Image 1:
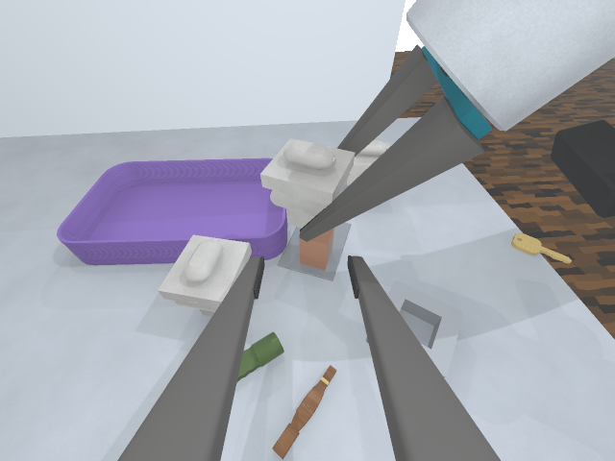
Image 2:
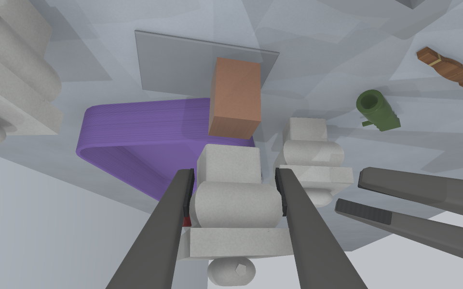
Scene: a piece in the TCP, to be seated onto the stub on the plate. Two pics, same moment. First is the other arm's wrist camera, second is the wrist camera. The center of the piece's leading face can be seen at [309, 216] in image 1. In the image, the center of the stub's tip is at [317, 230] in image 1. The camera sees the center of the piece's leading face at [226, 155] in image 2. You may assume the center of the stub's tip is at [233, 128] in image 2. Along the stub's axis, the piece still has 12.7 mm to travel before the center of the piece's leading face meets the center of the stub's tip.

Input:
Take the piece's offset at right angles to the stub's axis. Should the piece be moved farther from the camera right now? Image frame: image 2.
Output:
No
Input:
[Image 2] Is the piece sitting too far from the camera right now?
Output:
Yes
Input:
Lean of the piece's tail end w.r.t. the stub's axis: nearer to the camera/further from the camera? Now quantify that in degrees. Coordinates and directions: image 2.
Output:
0 deg
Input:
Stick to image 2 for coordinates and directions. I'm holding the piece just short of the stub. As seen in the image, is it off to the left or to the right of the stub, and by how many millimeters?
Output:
To the left, 3.1 mm
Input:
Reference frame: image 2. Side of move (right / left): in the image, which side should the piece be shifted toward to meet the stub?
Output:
Right
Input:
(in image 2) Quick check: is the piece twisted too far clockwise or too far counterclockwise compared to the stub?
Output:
clockwise
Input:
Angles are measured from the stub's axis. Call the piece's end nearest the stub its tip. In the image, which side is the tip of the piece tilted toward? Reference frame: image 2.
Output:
Left
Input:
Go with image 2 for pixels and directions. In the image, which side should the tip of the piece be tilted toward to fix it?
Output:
Right
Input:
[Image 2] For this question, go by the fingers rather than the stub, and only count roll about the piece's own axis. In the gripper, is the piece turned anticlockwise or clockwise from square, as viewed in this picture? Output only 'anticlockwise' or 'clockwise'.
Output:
clockwise
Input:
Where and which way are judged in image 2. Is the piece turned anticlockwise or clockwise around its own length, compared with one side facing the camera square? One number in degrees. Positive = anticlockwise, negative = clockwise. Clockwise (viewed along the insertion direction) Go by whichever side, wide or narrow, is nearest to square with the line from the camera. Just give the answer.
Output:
-16
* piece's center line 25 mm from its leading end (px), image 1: [309, 193]
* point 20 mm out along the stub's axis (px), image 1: [317, 213]
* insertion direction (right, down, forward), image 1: [0.02, 0.68, 0.74]
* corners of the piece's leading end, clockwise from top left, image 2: [206, 143], [260, 147], [243, 164], [196, 161]
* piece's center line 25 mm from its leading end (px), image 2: [228, 200]
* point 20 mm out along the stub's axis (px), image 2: [232, 163]
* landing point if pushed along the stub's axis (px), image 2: [227, 133]
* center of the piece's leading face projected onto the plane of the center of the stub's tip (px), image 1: [309, 227]
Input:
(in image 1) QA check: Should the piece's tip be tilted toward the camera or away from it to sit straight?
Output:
The tip should be tilted 3° toward the camera.
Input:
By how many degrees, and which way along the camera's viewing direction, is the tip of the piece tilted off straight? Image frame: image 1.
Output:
3° away from the camera
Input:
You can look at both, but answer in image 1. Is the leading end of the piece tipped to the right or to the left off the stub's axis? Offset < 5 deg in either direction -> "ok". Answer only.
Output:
ok
